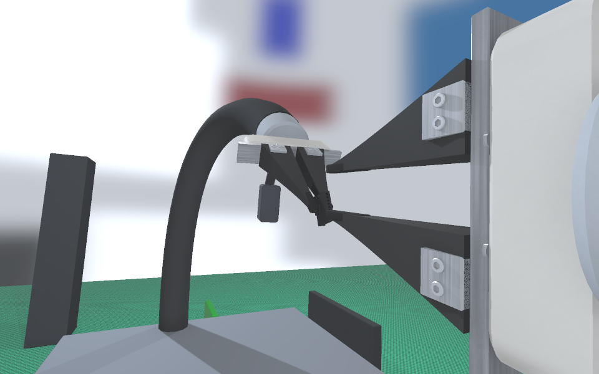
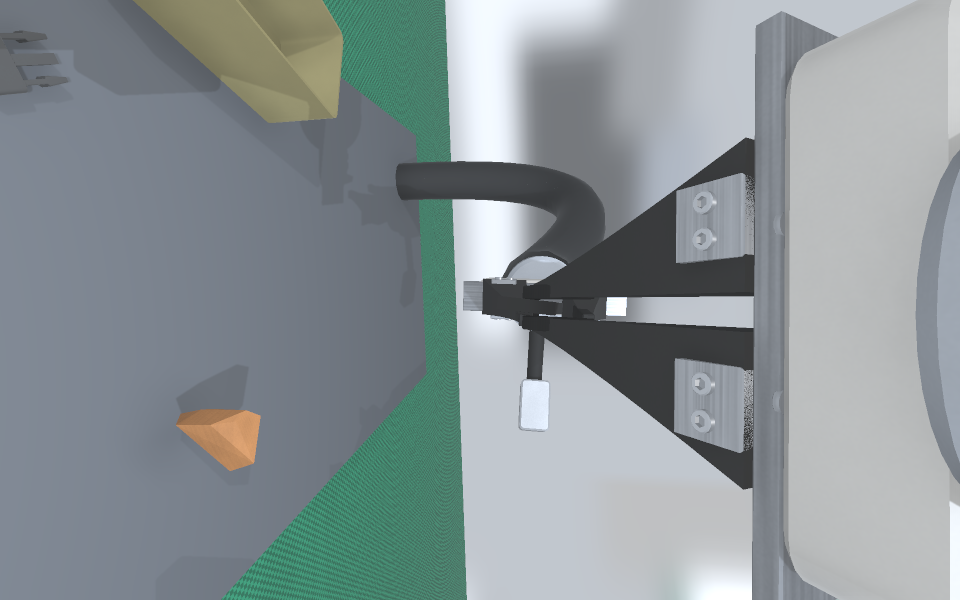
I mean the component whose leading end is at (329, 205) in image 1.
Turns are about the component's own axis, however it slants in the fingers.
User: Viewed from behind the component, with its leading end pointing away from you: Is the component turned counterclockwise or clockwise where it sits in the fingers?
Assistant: clockwise
